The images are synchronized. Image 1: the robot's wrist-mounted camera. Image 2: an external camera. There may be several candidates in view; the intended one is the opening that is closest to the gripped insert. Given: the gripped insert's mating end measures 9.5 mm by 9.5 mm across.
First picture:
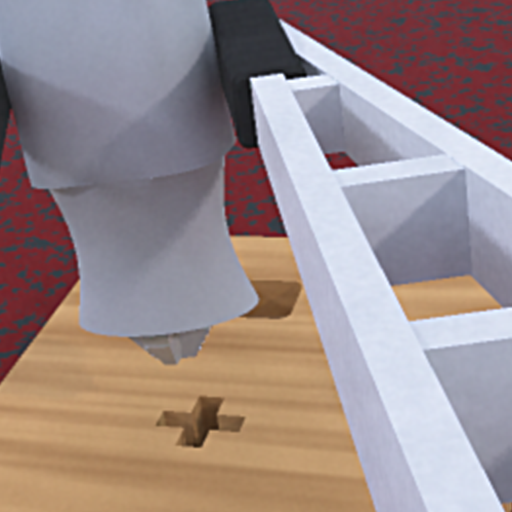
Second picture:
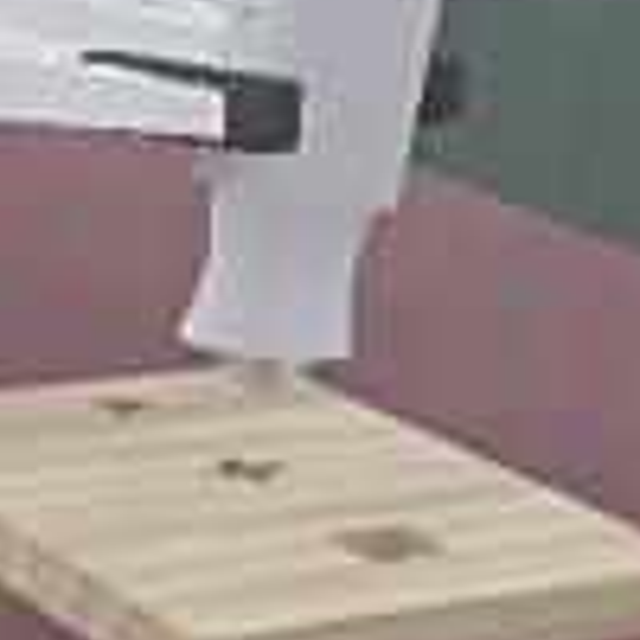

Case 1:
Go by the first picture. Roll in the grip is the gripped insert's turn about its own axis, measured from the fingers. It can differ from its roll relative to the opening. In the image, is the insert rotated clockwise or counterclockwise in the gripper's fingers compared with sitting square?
clockwise
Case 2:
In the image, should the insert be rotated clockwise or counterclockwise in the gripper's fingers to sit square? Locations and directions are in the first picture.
counterclockwise
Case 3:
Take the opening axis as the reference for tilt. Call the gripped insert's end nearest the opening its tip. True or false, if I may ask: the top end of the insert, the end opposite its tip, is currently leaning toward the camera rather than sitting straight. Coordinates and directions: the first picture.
False
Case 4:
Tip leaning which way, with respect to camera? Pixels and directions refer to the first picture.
Toward the camera.
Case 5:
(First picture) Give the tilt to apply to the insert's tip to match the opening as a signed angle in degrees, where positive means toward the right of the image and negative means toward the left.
-4°
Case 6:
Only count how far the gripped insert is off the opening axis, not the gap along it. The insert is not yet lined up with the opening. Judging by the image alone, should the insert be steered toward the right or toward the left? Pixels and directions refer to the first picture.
Toward the right
